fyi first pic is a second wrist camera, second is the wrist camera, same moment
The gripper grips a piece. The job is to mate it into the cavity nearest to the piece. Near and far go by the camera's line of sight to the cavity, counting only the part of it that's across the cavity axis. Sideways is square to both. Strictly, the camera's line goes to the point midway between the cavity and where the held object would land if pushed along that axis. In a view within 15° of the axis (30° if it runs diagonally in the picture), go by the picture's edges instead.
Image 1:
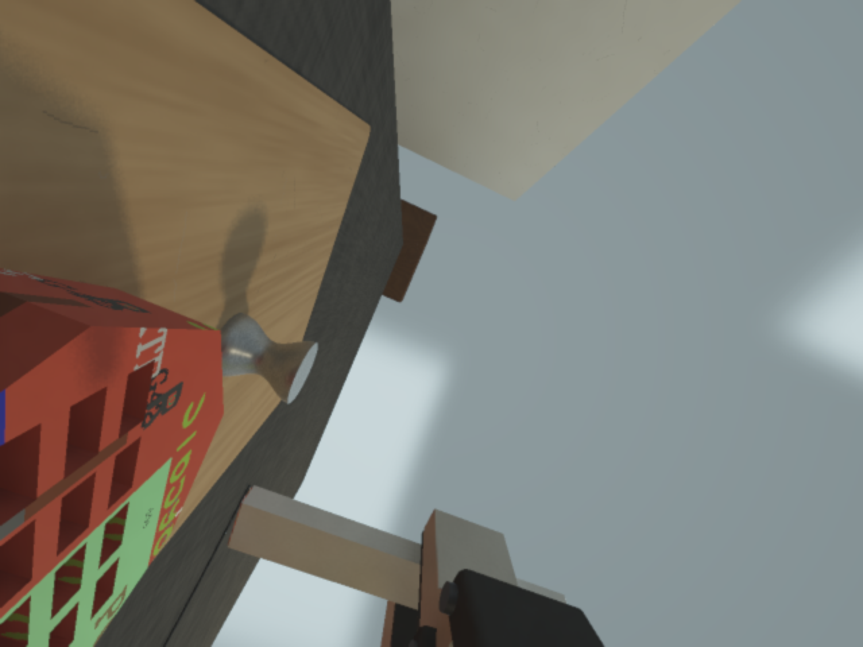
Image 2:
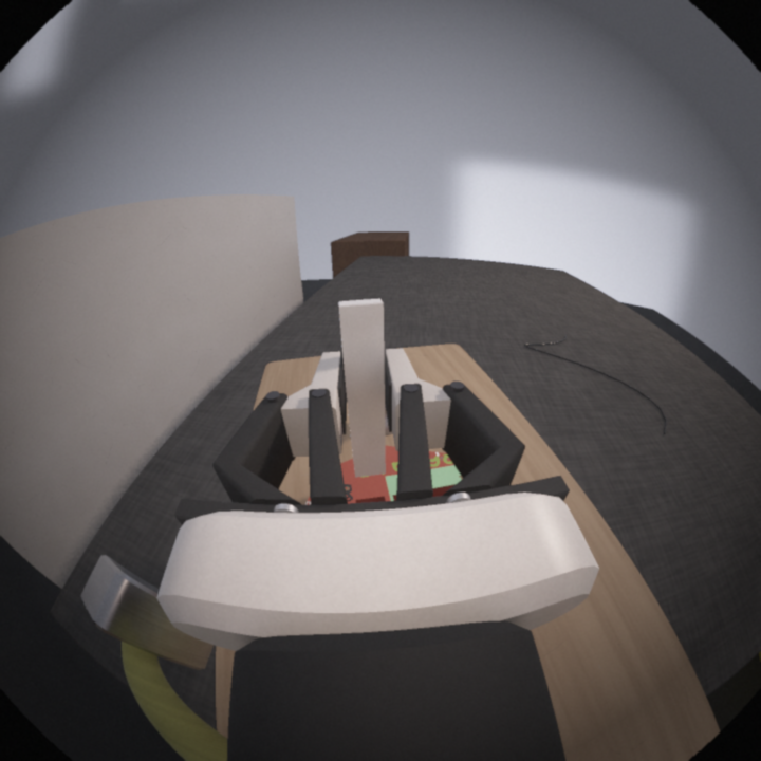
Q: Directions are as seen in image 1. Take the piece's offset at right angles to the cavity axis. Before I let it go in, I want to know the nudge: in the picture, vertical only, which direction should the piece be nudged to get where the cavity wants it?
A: Up
